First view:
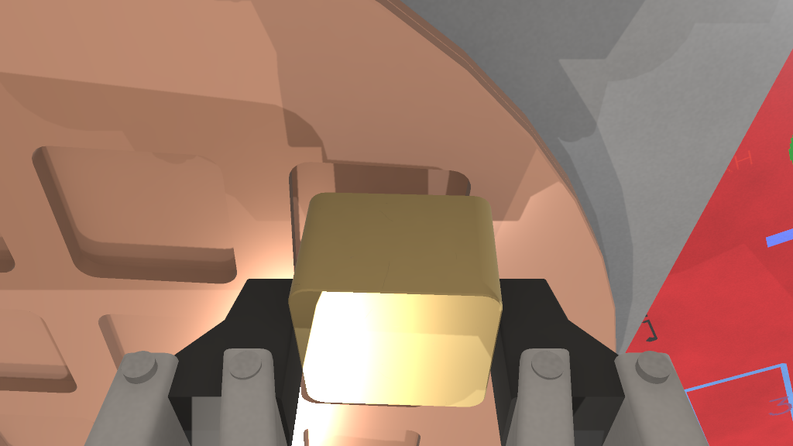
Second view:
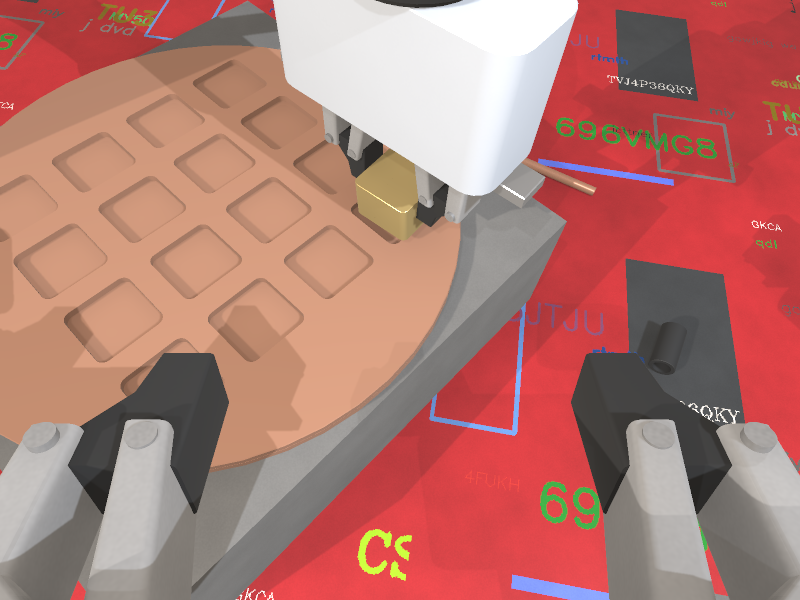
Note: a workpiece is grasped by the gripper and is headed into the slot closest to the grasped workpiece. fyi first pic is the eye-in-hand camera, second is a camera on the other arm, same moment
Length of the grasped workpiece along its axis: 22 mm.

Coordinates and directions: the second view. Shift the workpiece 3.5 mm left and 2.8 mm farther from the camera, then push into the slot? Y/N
No. Tilt the workpiece's back end 3° right, pivoting on its leading end. Turn it 4° clockwise, as seen from its back end. Then make that move, and slide it straight in.
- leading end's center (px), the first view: (399, 256)
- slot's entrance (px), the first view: (376, 234)
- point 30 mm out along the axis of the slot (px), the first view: (372, 360)
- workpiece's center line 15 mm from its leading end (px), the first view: (396, 320)
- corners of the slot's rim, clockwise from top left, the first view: (287, 160), (474, 171), (449, 295), (294, 287)
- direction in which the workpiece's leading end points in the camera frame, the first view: [0.04, -0.69, 0.72]
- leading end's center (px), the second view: (399, 207)
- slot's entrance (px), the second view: (392, 209)
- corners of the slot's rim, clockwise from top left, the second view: (347, 209), (391, 175), (437, 210), (393, 246)
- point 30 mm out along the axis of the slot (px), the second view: (394, 170)
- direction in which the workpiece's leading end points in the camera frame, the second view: [0.01, 0.50, 0.87]
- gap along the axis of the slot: 6.1 mm
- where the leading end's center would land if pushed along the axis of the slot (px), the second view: (399, 214)
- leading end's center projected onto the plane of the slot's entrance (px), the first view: (399, 235)
